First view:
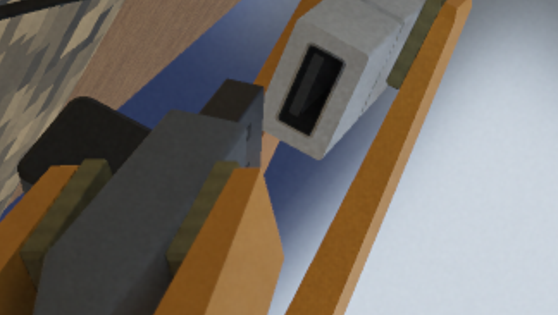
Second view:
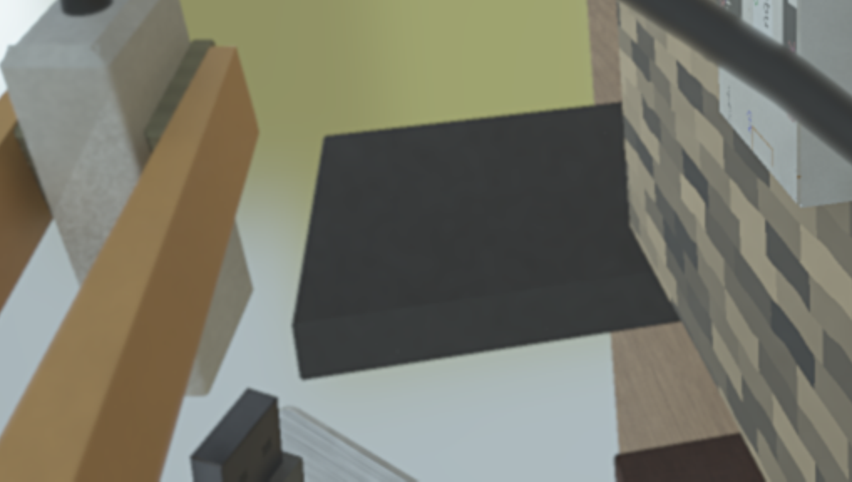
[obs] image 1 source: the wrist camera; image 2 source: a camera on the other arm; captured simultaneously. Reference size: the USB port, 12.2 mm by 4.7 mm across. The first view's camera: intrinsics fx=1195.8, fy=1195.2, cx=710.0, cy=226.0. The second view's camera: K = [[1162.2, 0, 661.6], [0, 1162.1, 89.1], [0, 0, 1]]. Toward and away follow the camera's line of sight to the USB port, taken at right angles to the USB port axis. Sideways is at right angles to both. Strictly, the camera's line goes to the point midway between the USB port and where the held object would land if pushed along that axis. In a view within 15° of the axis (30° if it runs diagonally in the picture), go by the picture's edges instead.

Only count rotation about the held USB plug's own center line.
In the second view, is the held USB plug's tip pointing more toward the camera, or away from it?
Toward

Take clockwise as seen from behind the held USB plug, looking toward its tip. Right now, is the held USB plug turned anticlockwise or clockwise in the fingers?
Clockwise

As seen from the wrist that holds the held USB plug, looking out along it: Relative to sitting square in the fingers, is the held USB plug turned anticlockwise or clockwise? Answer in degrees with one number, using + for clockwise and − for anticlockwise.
+13
